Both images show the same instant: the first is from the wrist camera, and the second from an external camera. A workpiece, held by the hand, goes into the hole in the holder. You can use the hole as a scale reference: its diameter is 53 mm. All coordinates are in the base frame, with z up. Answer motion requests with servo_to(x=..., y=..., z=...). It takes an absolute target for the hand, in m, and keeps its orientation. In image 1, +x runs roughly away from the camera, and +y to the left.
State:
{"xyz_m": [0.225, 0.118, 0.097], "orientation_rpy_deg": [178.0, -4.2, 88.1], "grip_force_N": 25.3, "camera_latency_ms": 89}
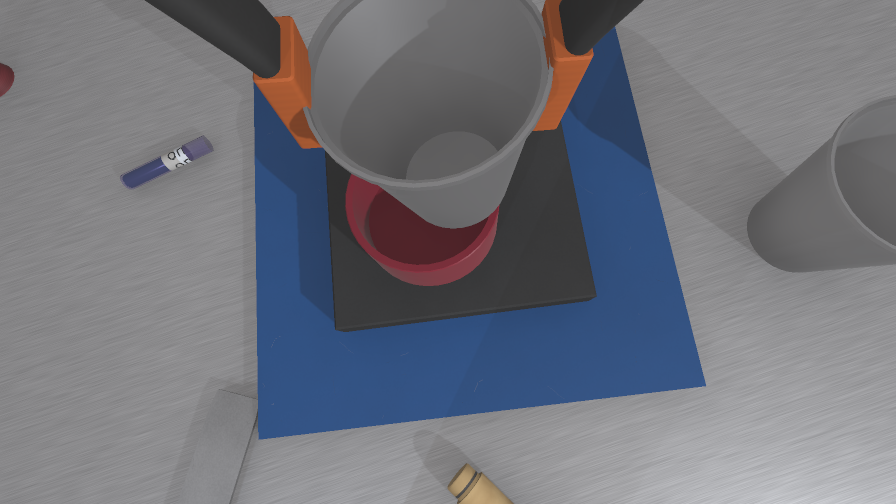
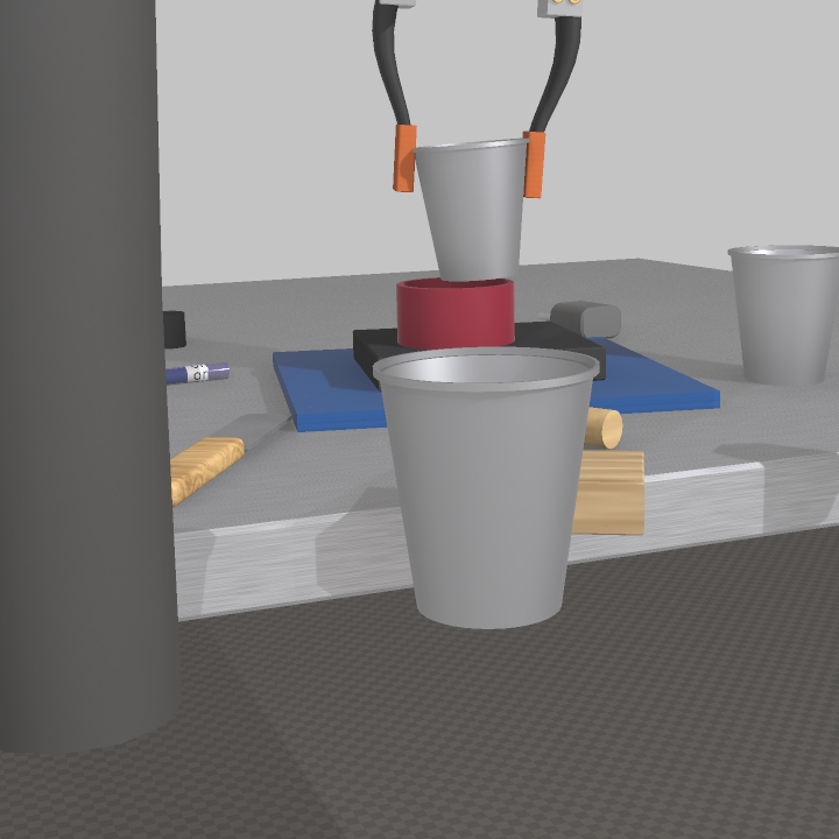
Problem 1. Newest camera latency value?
89 ms

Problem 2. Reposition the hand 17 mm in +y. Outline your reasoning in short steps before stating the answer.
Now at [0.225, 0.118, 0.097]
Move by [0.000, 0.017, 0.000]
x: 0.225 + 0.000 = 0.225
y: 0.118 + 0.017 = 0.135
z: 0.097 + 0.000 = 0.097
Final answer: servo_to(x=0.225, y=0.135, z=0.097)
